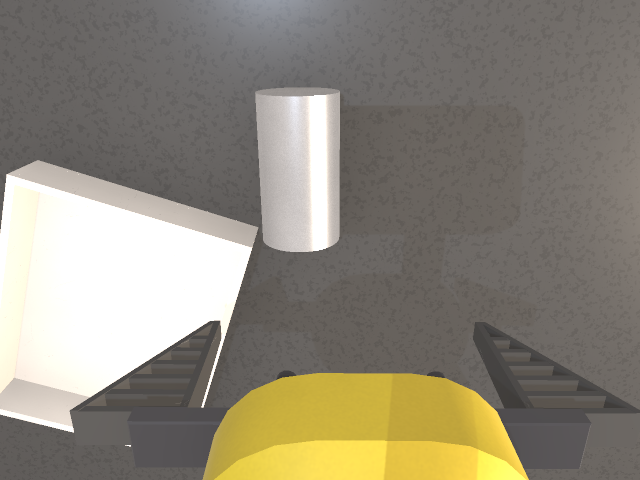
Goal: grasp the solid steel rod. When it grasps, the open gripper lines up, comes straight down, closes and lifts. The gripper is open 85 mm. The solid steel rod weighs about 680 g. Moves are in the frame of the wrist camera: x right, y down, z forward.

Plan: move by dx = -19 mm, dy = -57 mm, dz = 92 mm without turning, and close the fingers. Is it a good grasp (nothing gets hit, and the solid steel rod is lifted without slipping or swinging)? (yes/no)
yes
